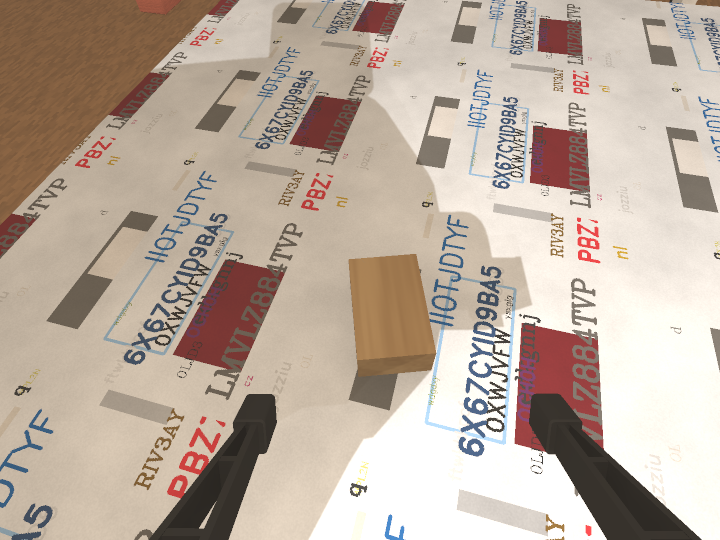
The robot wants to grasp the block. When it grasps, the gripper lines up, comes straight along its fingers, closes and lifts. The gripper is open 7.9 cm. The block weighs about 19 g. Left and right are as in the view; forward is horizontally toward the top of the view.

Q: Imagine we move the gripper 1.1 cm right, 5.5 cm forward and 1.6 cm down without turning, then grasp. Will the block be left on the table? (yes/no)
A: yes

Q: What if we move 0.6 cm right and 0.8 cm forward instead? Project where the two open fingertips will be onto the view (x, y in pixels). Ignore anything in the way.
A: (298, 384) and (543, 383)

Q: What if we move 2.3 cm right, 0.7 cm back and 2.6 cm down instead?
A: (352, 452) and (577, 453)

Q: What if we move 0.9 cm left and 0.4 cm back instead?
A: (246, 421) and (503, 422)

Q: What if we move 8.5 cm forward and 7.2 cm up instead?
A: (263, 37) and (538, 32)

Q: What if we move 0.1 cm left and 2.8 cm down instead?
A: (288, 433) and (503, 433)

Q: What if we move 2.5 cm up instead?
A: (259, 381) and (557, 380)
